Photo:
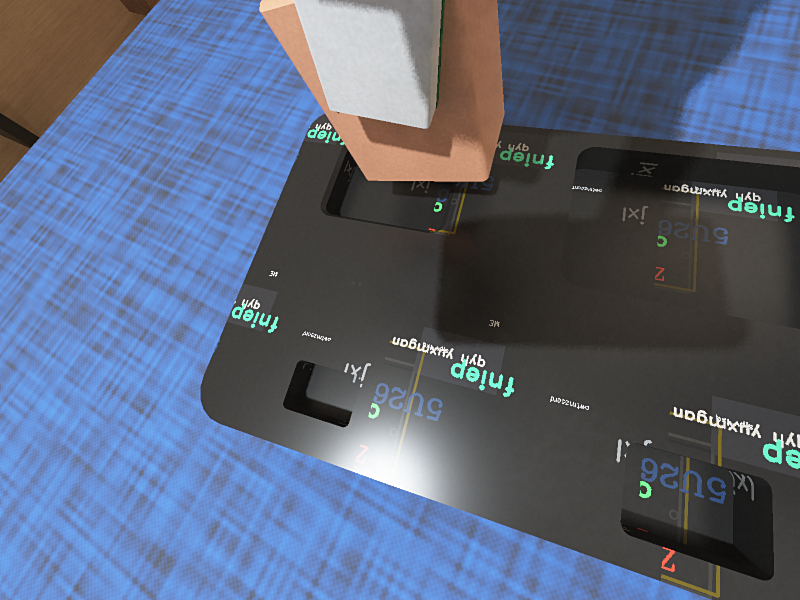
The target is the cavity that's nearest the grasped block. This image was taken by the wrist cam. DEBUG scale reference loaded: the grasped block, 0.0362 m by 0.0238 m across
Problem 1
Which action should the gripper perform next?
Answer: Swing the grasped block's rear end 9.7 degrees right and 6.2 degrees toward the camera, pivoting on its bottom. Shift the grasped block 15 mm left. Then push it straight in.
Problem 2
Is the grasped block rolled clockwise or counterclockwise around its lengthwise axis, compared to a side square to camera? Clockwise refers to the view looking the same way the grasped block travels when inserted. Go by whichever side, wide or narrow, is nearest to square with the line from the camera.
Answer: clockwise
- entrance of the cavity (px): (389, 184)
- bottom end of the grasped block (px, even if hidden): (432, 148)
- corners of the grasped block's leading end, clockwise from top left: (390, 122), (502, 113), (485, 181), (368, 180)
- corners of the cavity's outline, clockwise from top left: (347, 143), (458, 157), (439, 230), (321, 210)
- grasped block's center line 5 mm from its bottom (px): (428, 134)
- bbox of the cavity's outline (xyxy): [321, 143, 458, 230]
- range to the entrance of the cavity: 11.0 cm
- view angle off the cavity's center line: 38.4 degrees
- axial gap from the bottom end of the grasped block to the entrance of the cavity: 11 mm
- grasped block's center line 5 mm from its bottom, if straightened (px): (431, 134)
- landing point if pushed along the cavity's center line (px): (435, 174)
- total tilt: 11.5 degrees
